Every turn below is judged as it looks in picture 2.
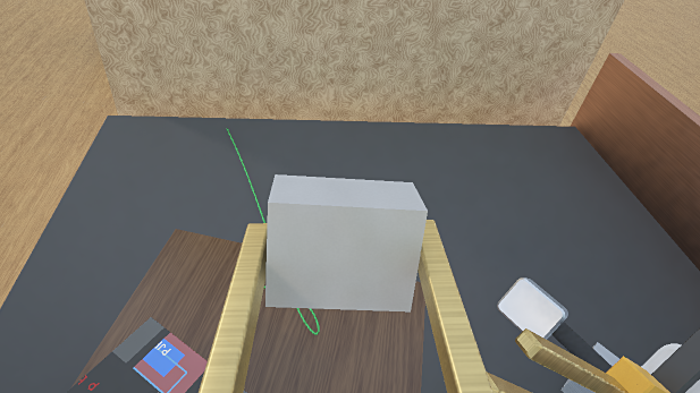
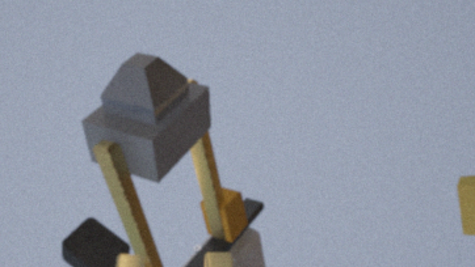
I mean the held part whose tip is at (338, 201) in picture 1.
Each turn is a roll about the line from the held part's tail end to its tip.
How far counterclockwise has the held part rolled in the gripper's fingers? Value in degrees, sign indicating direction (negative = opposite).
6
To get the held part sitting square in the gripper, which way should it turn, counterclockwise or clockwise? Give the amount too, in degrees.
Clockwise, 6 deg
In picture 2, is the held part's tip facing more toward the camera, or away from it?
Toward
